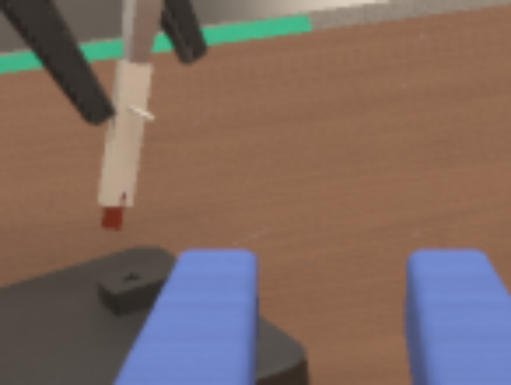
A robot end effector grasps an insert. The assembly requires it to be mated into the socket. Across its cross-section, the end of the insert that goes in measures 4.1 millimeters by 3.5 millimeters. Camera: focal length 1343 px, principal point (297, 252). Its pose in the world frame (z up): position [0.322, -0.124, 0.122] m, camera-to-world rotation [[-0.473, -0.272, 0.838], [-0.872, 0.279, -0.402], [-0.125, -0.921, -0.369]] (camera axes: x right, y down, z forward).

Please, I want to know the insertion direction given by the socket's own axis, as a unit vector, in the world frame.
[0.00, 0.00, -1.00]
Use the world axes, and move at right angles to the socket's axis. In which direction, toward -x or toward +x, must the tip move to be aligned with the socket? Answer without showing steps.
-x
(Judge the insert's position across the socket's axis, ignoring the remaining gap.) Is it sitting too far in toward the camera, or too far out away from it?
Too far out away from it
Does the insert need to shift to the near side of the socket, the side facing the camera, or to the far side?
near
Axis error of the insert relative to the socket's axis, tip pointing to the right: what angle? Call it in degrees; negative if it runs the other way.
-18
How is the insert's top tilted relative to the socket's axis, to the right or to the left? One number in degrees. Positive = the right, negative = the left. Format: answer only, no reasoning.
18
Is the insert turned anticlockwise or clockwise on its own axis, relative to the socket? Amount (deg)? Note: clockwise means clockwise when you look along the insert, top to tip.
Can't tell exactly from this view: somewhere between 59 deg clockwise and 24 deg anticlockwise. I'd look again from closer, or from another side.
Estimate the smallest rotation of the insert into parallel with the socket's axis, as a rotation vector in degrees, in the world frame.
[-19, 0, 0]
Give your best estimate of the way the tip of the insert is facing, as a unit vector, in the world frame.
[0.00, 0.33, -0.95]
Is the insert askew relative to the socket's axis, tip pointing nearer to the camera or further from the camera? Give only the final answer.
nearer
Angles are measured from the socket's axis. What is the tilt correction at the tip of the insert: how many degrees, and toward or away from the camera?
6° away from the camera
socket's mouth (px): (131, 277)
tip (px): (111, 228)
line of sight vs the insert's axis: 77 deg
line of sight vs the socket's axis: 68 deg
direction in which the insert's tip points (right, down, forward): [-0.17, 0.96, 0.22]
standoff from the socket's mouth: 9.2 mm
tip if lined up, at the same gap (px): (123, 236)
